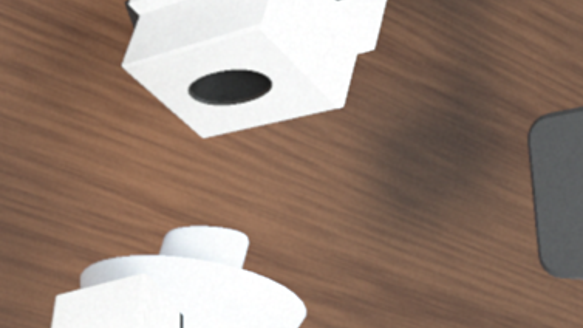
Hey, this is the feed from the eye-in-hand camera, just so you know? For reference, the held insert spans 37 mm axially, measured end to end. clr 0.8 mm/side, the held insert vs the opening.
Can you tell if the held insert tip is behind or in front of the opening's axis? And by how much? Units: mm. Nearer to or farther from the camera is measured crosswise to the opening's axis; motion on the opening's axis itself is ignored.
In front, 3.0 mm

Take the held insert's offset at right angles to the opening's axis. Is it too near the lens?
Yes

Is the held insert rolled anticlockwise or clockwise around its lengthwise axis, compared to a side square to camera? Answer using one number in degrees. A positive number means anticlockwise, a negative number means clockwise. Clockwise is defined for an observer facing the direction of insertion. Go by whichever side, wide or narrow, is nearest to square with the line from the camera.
32

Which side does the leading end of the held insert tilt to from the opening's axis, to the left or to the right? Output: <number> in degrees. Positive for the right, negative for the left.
0

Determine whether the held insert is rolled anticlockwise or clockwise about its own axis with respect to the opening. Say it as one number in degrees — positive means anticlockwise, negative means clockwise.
-15

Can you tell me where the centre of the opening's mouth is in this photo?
(229, 87)

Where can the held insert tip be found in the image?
(206, 236)

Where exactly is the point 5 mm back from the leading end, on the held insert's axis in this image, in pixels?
(196, 272)

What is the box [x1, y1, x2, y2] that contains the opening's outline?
[190, 70, 269, 104]

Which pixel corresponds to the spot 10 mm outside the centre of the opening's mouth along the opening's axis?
(209, 150)

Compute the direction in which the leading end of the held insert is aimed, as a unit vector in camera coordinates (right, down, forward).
[0.26, -0.84, 0.48]

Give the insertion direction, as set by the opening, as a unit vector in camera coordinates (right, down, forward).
[0.27, -0.84, 0.47]

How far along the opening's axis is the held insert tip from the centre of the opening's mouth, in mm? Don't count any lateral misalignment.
23.4 mm

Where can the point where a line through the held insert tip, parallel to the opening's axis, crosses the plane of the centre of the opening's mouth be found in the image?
(253, 82)

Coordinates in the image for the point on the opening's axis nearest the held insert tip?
(181, 239)

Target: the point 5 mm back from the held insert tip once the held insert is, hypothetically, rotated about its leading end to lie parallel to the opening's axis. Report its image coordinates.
(195, 272)
